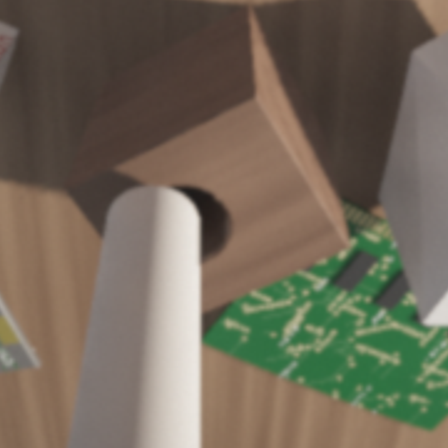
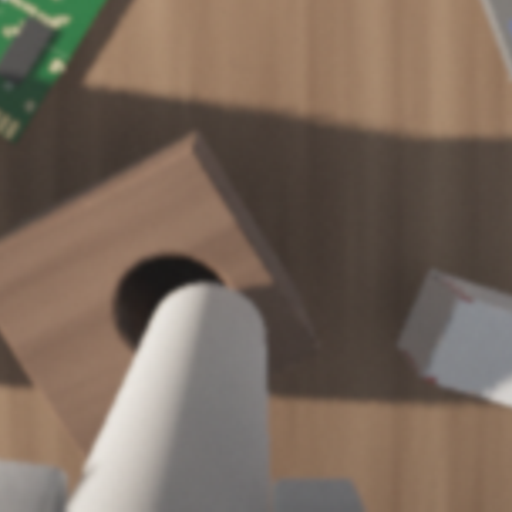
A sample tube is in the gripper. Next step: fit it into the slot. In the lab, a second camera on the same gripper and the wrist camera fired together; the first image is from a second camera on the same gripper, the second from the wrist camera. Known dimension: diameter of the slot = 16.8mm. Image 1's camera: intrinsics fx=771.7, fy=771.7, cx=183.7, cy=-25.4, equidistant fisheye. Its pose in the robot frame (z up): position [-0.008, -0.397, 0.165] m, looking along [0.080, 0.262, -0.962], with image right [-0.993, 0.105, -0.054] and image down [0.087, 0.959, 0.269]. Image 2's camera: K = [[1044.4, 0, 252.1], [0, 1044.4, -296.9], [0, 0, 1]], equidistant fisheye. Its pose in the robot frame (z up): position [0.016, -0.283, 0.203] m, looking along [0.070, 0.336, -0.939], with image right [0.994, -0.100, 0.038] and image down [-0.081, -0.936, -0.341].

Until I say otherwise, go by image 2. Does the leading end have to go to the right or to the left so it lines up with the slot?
Left
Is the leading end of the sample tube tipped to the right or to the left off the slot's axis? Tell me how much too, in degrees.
2° right
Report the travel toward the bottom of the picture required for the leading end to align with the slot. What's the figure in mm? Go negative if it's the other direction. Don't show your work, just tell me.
-3.2
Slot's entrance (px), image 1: [182, 226]
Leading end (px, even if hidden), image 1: [153, 220]
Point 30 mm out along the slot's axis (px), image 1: [170, 337]
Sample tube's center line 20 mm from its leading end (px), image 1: [146, 293]
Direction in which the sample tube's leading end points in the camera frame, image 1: [0.01, -0.29, 0.96]
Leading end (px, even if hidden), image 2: [208, 335]
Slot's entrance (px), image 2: [174, 309]
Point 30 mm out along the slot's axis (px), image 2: [165, 364]
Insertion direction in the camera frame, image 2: [-0.04, 0.34, 0.94]
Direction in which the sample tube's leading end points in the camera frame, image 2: [0.00, 0.36, 0.93]
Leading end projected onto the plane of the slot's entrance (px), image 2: [208, 330]
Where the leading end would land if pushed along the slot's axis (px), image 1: [154, 211]
